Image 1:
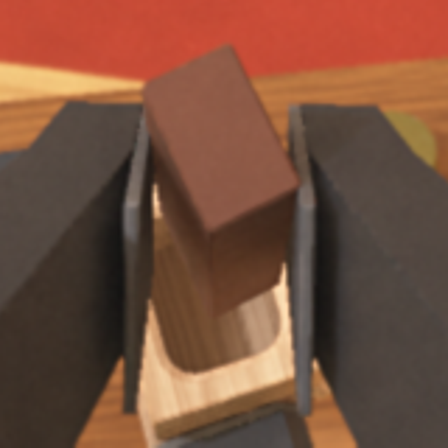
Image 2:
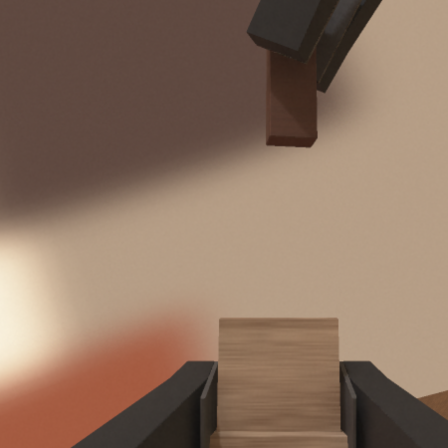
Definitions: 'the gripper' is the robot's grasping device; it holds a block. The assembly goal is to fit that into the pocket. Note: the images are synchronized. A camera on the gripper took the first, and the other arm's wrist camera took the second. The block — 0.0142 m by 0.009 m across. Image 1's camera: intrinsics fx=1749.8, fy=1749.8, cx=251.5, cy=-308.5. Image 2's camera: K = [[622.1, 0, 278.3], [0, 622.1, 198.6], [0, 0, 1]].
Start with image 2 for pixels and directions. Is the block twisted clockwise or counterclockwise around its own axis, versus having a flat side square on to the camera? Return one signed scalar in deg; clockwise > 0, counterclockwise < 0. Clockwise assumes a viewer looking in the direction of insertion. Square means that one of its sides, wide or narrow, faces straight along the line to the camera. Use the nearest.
-10
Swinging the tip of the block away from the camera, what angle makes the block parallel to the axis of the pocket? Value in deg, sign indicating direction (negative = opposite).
0
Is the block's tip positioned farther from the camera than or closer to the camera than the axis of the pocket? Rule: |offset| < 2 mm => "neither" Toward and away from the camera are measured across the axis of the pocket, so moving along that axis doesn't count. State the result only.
neither
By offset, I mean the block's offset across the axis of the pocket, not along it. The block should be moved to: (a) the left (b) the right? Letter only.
a
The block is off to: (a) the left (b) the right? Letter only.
b
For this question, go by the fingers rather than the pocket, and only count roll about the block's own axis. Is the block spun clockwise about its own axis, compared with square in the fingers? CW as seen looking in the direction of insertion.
No
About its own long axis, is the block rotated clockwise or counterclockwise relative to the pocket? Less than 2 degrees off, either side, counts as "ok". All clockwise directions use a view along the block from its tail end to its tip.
Counterclockwise
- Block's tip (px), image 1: [219, 244]
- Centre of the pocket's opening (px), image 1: [208, 282]
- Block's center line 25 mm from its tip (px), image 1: [219, 200]
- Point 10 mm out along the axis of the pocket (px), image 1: [208, 271]
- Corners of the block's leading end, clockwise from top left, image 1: [156, 204], [226, 169], [282, 284], [210, 321]
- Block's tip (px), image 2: [291, 142]
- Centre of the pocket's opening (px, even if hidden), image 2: [278, 319]
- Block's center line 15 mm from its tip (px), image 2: [291, 95]
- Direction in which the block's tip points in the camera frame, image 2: [0.00, 0.97, -0.23]
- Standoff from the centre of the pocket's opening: 51.8 mm
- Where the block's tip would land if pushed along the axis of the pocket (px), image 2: [292, 319]
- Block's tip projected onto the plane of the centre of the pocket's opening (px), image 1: [218, 308]
